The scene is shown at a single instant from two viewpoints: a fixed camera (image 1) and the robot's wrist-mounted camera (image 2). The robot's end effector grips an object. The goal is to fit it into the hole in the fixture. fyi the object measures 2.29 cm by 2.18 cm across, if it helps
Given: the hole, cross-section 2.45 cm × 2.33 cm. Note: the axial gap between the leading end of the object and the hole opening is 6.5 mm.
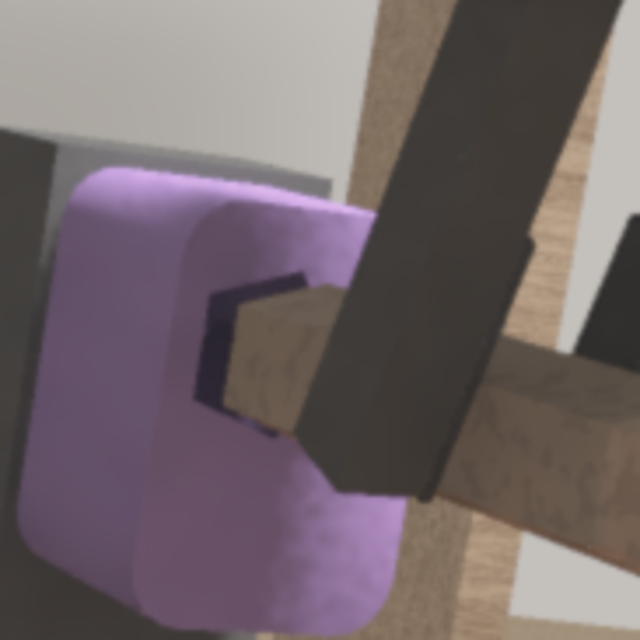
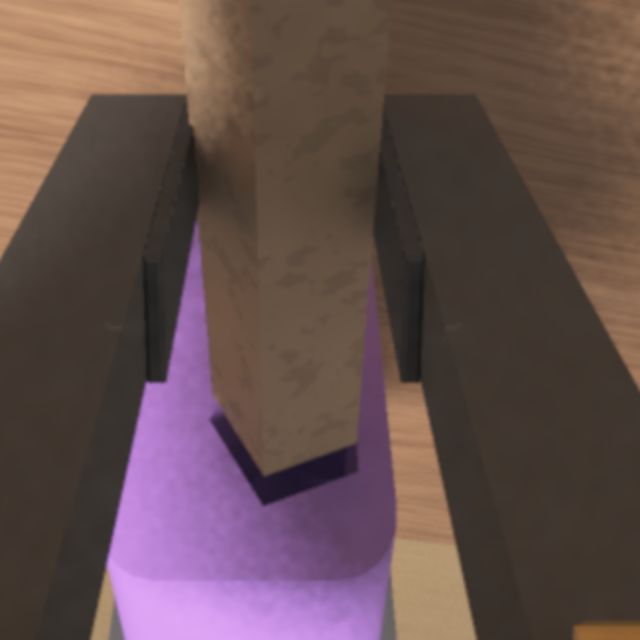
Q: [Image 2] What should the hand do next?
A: It's lined up and straight, so push it straight in.
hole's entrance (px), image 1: [264, 353]
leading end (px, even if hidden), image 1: [287, 359]
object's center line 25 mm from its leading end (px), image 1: [381, 392]
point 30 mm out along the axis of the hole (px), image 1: [375, 391]
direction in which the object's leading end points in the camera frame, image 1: [-0.45, -0.21, 0.87]
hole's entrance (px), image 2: [289, 419]
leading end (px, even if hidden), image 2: [289, 397]
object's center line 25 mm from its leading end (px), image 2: [290, 297]
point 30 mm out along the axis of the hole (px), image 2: [290, 302]
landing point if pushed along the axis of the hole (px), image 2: [289, 420]
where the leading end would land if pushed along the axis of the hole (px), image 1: [265, 351]
